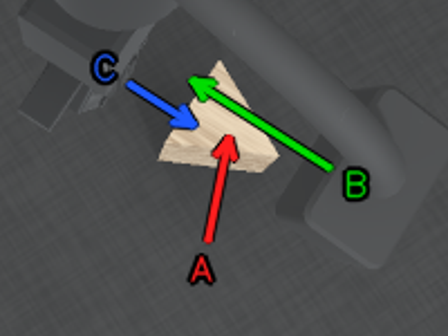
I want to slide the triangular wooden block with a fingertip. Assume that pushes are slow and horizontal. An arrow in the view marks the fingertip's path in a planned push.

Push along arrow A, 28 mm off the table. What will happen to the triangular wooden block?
It slides, and turns counterclockwise by about 30° (seen from above).
